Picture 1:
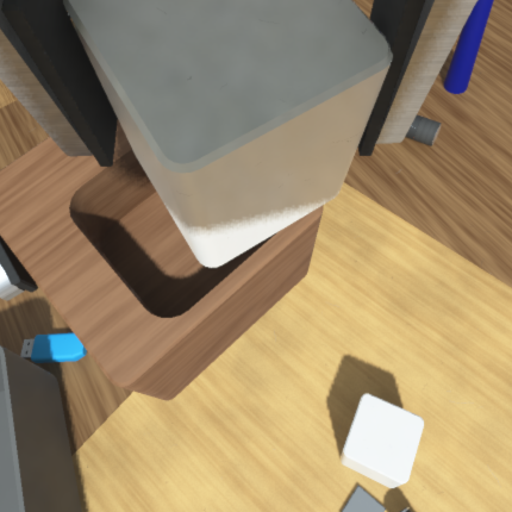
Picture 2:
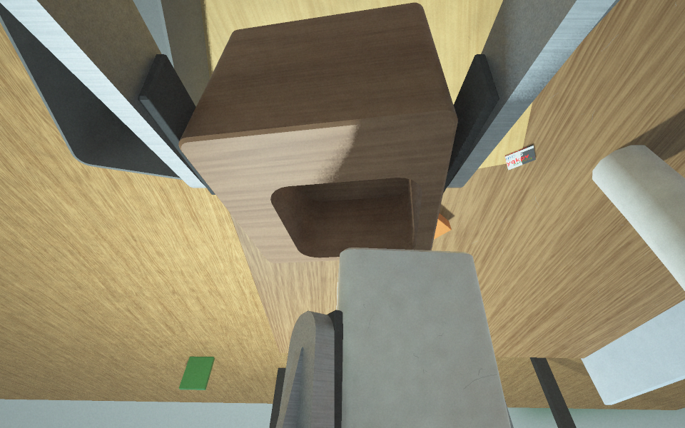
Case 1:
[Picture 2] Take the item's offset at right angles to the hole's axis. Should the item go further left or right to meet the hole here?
left
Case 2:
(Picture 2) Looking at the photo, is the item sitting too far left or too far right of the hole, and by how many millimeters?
Too far right, 13.6 mm
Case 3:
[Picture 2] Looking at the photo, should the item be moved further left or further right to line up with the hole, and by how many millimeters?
Further left, 13.6 mm
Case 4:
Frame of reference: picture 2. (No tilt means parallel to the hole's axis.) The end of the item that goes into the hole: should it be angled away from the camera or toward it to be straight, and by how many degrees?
Away from the camera, 3°
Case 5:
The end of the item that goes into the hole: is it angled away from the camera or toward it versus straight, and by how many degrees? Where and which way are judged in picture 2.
Toward the camera, 3°
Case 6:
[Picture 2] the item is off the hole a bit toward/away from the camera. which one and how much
away, 7.0 mm
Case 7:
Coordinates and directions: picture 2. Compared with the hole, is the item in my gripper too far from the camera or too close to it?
It's too far from the camera.
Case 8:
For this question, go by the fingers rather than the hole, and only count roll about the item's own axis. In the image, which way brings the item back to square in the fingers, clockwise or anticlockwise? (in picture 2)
clockwise
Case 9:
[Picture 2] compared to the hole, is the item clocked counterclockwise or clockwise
clockwise
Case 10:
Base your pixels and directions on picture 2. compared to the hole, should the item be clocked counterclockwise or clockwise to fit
counterclockwise
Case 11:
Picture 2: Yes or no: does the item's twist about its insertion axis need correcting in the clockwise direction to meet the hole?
No
